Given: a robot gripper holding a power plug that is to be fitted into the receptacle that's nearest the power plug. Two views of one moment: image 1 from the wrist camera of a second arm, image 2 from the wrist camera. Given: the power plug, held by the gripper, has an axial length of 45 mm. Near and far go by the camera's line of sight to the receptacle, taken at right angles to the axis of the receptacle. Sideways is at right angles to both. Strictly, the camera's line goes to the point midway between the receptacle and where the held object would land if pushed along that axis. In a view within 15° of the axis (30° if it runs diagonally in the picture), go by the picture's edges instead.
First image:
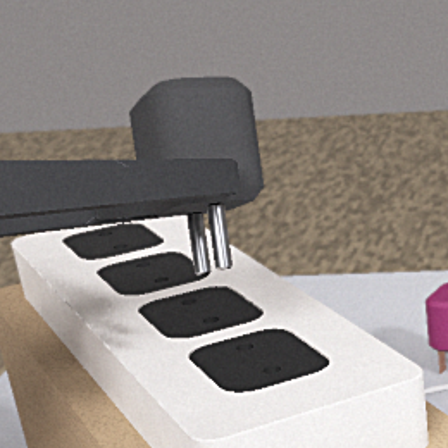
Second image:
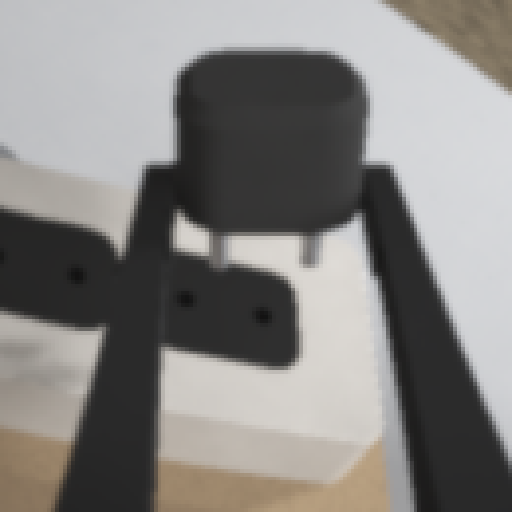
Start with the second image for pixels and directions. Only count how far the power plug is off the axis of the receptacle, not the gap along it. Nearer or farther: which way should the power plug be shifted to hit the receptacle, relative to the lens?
Farther

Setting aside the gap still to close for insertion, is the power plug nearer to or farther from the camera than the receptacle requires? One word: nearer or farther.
nearer

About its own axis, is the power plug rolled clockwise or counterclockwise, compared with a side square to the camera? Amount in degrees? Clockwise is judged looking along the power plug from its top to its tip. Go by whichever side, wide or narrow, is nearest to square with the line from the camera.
4° counterclockwise

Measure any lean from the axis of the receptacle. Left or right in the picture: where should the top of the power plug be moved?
Right

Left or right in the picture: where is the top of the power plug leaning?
Left
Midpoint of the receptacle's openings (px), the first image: [257, 358]
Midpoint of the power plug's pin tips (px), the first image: [213, 271]
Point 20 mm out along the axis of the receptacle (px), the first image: [246, 287]
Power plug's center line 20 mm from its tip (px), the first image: [202, 192]
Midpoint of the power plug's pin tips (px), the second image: [265, 263]
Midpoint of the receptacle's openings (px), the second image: [224, 307]
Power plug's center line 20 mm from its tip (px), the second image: [268, 187]
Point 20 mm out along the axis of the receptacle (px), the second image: [255, 254]
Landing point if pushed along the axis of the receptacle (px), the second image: [223, 334]
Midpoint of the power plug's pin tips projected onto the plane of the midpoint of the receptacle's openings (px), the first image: [229, 365]
